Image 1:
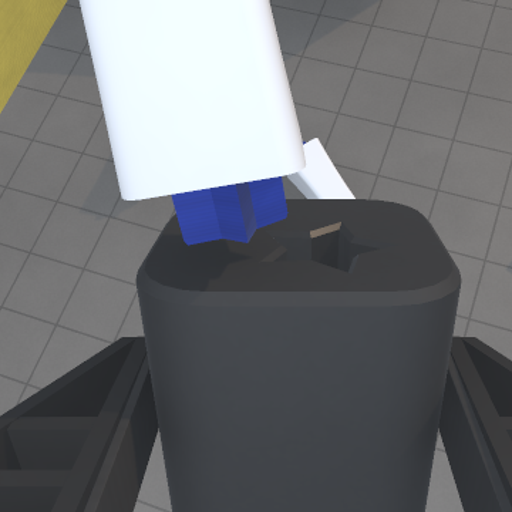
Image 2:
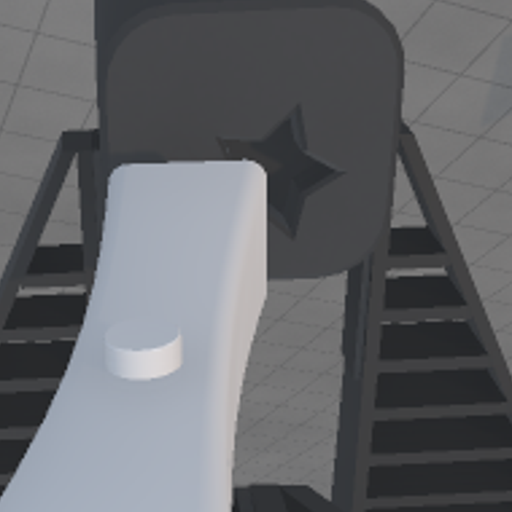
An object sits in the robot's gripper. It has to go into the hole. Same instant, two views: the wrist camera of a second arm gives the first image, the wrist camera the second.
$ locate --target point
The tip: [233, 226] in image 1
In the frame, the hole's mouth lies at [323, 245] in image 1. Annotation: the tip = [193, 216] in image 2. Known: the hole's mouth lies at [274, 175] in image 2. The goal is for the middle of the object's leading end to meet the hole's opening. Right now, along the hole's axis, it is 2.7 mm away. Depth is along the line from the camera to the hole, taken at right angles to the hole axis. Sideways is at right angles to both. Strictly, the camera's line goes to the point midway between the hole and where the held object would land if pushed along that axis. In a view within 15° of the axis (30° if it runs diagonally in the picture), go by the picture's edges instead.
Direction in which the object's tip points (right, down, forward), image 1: [0.15, 0.84, 0.52]
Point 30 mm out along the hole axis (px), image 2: [334, 294]
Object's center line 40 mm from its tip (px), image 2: [149, 432]
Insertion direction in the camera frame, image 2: [-0.03, -0.53, 0.85]
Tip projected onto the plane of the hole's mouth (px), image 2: [191, 207]
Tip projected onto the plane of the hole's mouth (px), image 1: [235, 256]

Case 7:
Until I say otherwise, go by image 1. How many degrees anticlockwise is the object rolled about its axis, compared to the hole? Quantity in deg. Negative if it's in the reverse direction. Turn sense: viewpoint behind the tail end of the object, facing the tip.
2

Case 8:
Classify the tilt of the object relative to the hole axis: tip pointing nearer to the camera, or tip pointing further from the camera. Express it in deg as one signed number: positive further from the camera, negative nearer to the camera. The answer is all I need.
1

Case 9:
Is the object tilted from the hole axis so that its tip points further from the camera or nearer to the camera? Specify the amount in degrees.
Further, 1°

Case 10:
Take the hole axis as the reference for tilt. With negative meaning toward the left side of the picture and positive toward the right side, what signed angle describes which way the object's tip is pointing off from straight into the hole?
+9°

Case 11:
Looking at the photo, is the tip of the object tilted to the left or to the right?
To the right.

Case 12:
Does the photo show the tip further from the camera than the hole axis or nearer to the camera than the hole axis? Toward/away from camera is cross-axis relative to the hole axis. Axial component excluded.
Nearer

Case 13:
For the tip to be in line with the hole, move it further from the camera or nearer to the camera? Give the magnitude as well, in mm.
Further, 2.5 mm
